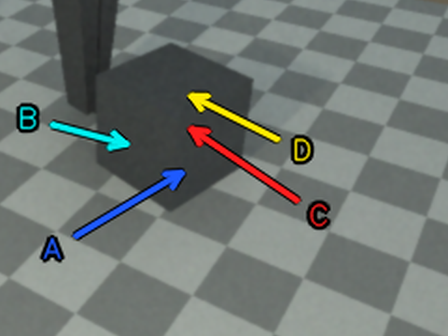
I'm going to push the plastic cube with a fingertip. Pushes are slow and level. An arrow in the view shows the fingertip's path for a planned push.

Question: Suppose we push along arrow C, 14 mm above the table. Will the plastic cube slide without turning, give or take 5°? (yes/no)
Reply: no

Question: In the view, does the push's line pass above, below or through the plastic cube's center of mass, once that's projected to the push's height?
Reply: Above it

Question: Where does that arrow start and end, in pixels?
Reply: From (297, 200) to (191, 129)
